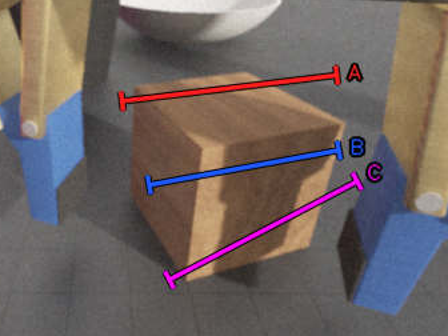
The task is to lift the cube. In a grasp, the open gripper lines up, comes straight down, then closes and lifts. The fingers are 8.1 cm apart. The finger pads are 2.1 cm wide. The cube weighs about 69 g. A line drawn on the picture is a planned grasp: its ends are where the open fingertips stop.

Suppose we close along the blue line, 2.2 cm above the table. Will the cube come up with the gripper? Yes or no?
Yes
